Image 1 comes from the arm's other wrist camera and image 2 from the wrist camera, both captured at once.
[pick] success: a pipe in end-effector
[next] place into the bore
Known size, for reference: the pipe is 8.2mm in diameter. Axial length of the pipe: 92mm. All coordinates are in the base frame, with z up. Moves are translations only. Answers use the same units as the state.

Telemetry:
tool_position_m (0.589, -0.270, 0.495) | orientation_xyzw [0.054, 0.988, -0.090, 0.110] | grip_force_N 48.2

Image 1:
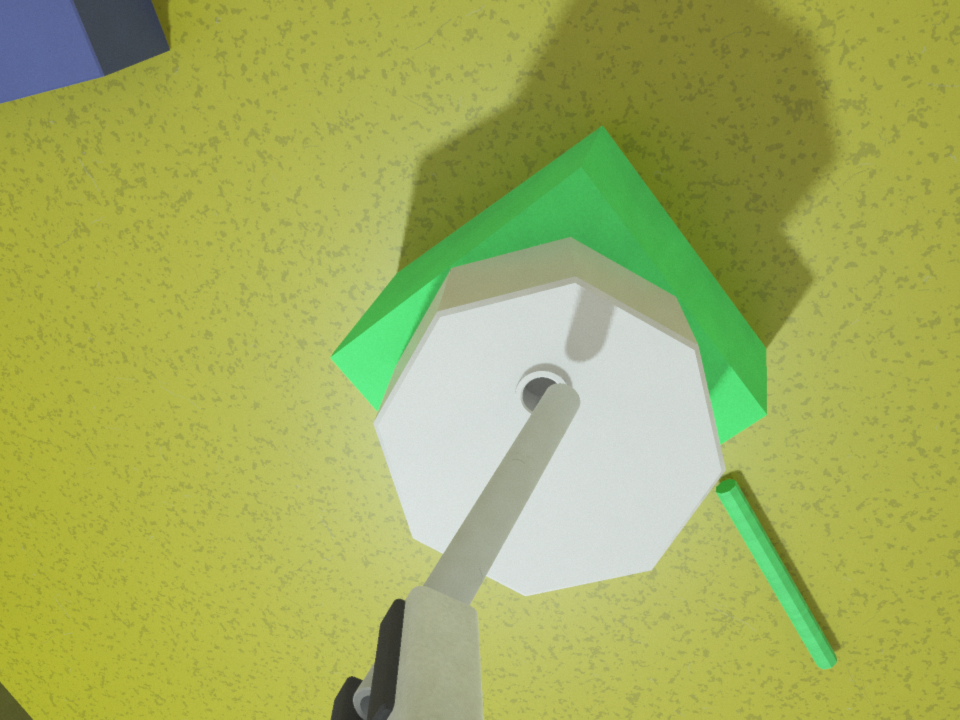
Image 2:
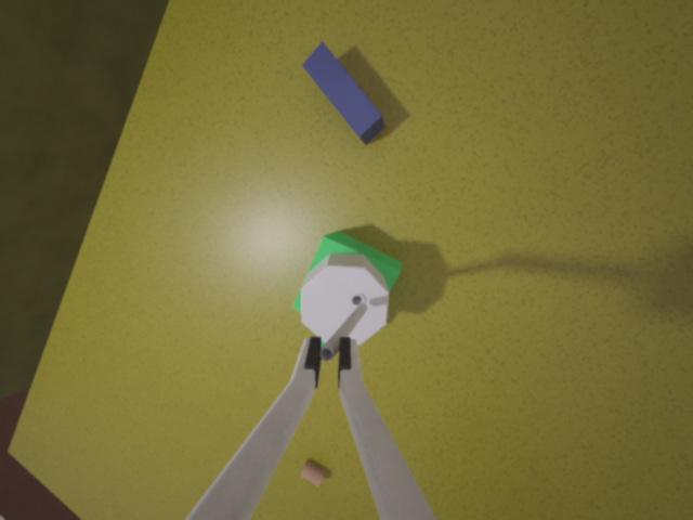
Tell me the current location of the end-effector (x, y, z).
(0.589, -0.270, 0.495)
